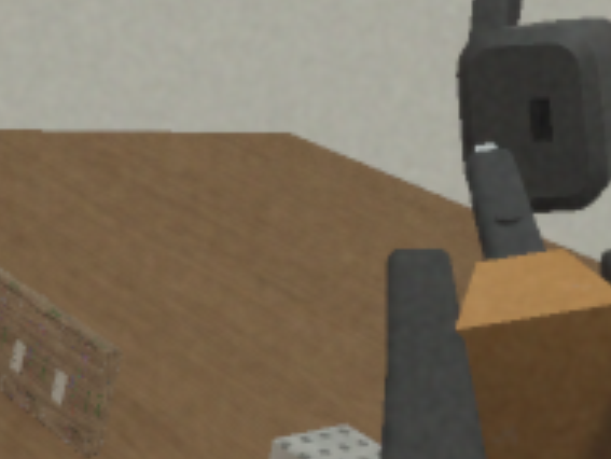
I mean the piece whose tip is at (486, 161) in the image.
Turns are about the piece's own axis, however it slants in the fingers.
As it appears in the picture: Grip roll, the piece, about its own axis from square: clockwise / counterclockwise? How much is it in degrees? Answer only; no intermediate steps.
counterclockwise, 9°
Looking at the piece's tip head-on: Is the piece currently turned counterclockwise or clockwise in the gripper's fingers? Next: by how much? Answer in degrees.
clockwise, 9°
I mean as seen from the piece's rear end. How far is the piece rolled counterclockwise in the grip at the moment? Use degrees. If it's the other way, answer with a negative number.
9
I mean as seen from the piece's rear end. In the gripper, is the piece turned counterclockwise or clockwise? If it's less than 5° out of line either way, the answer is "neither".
counterclockwise
